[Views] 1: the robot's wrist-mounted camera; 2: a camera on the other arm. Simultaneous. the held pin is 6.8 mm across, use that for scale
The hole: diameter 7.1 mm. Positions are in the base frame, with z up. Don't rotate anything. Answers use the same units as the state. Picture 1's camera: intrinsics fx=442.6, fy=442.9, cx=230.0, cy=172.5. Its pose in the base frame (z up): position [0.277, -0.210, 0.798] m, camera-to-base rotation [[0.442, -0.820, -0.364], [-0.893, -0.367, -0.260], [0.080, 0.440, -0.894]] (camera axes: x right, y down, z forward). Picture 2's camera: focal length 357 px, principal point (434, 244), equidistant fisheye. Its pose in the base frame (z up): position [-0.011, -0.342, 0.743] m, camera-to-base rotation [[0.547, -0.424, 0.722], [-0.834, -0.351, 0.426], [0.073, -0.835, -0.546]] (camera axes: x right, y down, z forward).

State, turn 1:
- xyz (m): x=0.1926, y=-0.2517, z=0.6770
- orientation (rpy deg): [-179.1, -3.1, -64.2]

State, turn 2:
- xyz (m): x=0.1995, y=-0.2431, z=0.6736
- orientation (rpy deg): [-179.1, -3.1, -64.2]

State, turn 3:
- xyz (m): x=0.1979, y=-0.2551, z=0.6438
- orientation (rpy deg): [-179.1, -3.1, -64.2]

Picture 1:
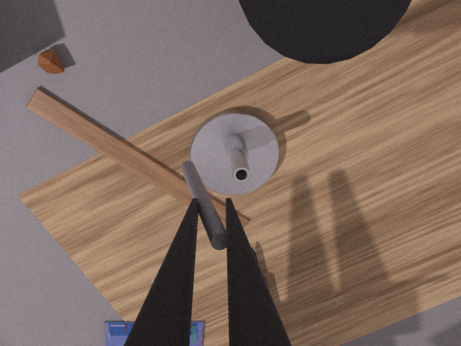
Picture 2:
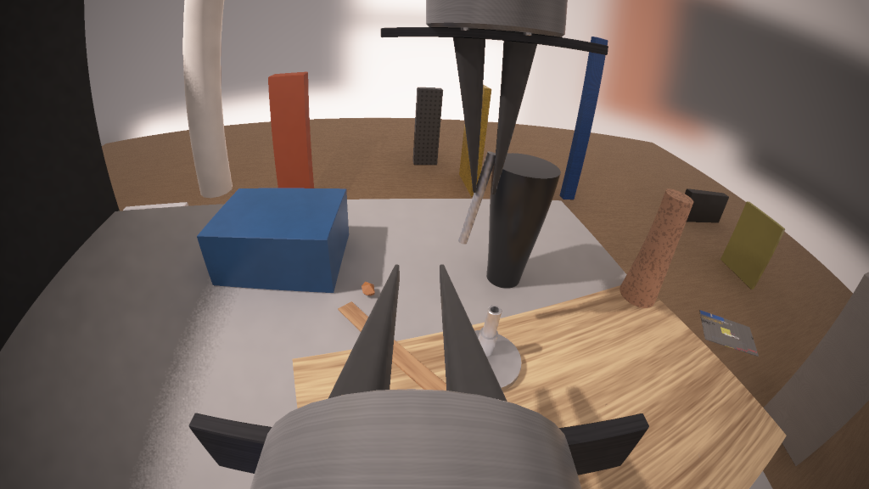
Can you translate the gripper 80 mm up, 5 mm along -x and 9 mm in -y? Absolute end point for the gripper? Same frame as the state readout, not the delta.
x=0.1929, y=-0.2641, z=0.7238
